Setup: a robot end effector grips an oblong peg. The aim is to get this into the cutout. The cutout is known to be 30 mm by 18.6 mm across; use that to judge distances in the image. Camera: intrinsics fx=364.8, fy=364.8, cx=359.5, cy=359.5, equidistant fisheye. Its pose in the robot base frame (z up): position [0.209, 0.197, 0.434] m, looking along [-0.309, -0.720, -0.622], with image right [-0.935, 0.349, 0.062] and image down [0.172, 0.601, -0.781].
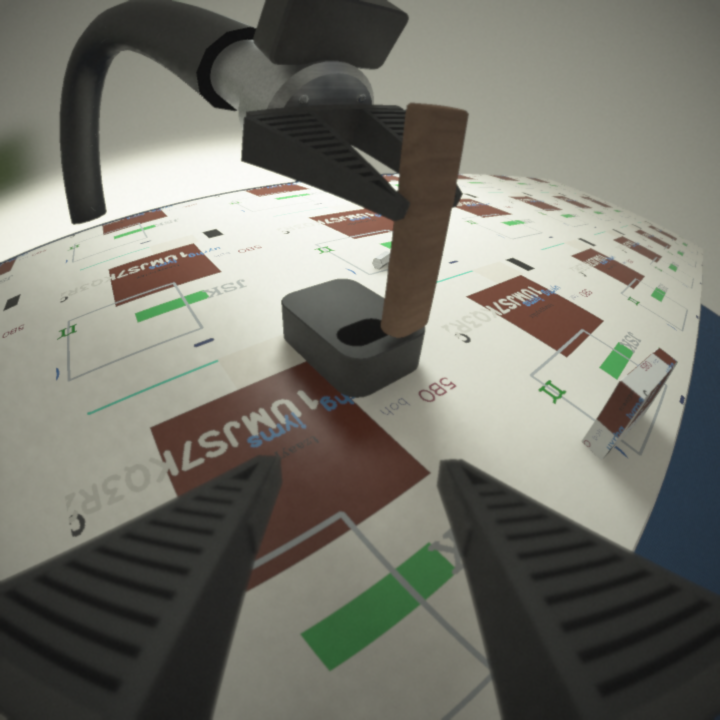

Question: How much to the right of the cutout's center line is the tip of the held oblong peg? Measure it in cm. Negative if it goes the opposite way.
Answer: +1.93

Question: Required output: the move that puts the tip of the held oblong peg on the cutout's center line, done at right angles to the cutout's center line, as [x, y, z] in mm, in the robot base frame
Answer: [18.1, -7.1, 0.0]

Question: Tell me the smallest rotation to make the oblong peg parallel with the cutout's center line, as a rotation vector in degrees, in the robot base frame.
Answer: [5, -2, 0]

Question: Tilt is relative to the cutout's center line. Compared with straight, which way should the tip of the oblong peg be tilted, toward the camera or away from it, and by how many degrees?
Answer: Toward the camera, 6°

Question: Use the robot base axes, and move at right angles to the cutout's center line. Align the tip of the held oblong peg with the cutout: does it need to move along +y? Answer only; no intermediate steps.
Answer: no

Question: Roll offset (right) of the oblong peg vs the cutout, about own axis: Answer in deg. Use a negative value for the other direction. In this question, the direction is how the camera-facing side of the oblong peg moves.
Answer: 0
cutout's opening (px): (364, 331)
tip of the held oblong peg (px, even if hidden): (404, 324)
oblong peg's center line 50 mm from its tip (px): (420, 230)
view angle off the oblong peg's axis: 52°
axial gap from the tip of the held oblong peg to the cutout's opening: 0.57 cm
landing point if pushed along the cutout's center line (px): (403, 334)
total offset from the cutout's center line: 1.94 cm
